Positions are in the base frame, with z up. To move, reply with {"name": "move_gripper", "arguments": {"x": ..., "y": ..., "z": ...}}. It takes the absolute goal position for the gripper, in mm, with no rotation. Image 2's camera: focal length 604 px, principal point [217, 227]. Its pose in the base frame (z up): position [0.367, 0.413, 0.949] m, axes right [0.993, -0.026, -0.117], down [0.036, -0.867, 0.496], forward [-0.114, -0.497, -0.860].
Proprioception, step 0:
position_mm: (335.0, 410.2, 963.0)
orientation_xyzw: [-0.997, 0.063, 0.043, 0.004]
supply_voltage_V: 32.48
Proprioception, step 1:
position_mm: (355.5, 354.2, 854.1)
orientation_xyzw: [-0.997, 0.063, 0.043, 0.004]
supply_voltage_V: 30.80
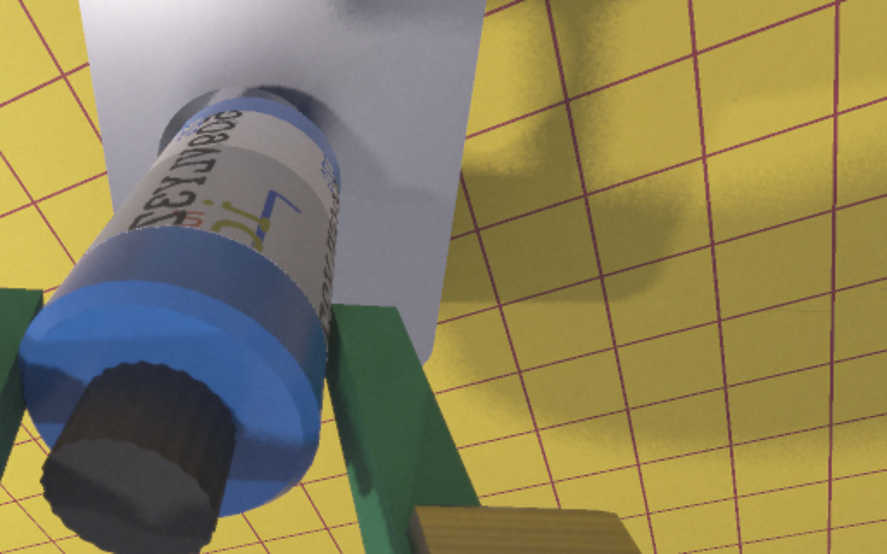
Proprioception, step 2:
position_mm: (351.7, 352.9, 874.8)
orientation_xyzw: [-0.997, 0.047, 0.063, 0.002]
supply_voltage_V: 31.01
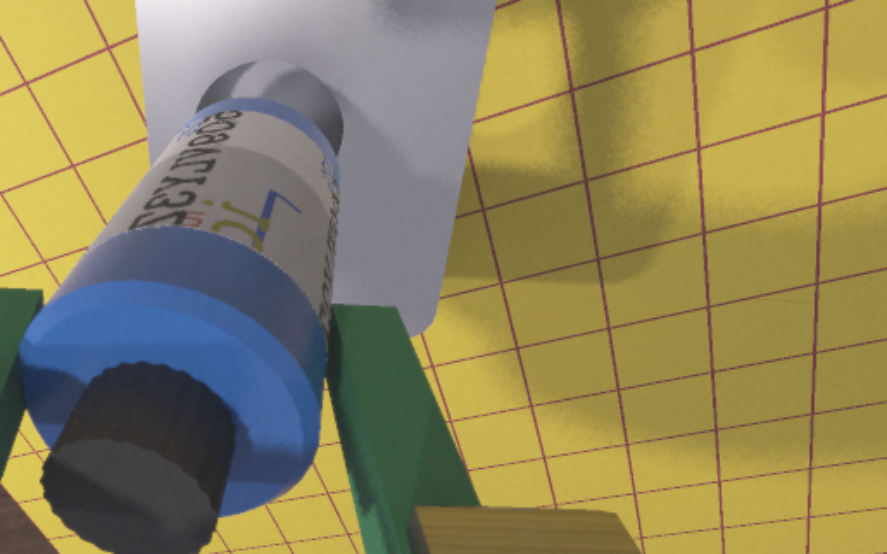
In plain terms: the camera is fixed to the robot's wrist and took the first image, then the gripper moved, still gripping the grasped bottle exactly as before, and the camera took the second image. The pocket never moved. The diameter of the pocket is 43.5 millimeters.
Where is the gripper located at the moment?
(351.7, 352.9, 874.8)
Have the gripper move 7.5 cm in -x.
{"name": "move_gripper", "arguments": {"x": 276.7, "y": 352.9, "z": 874.8}}
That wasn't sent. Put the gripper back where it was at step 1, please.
{"name": "move_gripper", "arguments": {"x": 355.5, "y": 354.2, "z": 854.1}}
